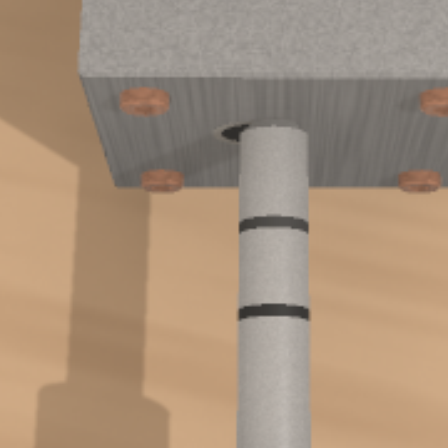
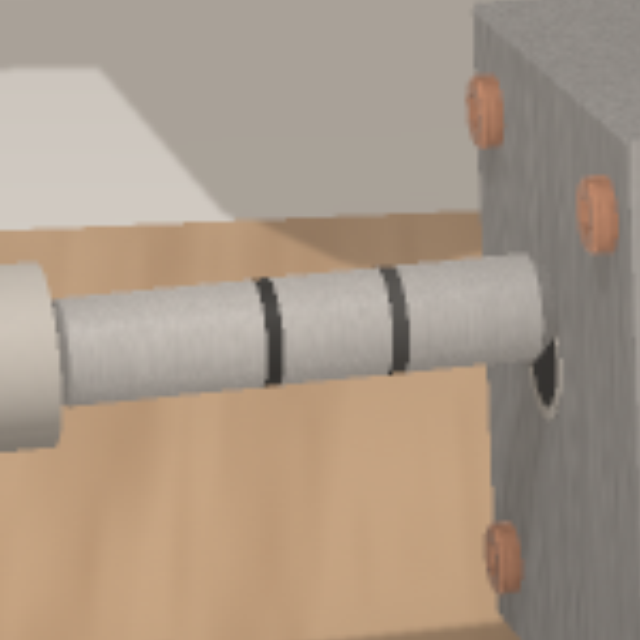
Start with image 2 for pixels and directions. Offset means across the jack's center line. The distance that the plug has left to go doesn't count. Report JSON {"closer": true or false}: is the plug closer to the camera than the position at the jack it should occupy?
{"closer": true}
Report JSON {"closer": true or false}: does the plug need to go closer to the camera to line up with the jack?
{"closer": false}
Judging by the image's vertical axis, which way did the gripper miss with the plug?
Up
